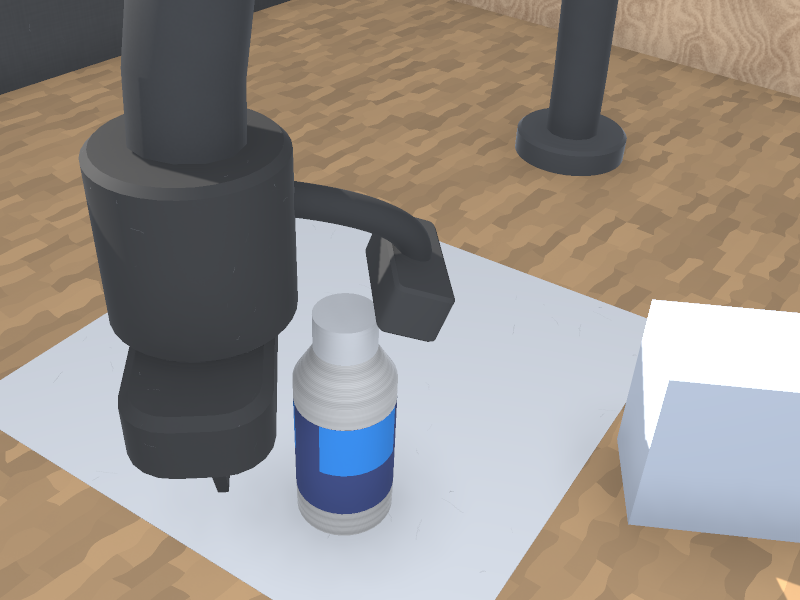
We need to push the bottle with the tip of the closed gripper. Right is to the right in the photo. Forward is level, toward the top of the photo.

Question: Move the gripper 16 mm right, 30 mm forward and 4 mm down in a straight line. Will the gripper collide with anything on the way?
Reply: Yes.
